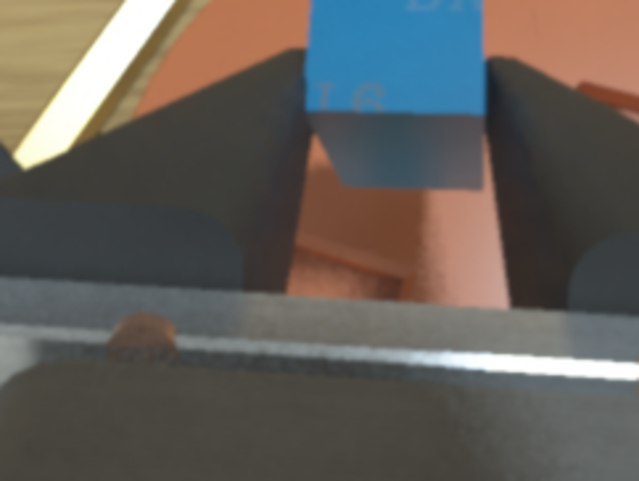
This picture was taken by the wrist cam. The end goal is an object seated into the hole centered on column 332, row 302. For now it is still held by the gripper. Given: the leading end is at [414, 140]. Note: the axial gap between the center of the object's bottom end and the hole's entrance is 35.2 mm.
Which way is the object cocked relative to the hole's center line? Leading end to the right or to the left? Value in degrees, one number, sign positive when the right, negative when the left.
2
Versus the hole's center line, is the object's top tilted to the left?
yes
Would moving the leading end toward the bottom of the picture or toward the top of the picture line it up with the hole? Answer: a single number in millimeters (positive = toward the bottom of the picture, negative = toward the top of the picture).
19
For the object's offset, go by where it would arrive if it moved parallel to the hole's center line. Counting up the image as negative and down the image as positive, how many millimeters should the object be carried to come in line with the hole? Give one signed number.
+19 mm
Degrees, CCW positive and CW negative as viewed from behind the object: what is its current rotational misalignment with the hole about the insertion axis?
14°
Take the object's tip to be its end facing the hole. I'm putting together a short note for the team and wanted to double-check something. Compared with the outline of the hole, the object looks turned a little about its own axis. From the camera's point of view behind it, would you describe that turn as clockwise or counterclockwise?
Counterclockwise
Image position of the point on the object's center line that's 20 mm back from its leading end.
[405, 102]
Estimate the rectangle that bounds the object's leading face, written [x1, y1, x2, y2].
[343, 93, 483, 191]
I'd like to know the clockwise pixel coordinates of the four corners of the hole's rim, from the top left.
[288, 239], [403, 276], [379, 369], [259, 328]
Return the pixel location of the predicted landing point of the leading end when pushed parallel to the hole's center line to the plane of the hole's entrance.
[417, 191]
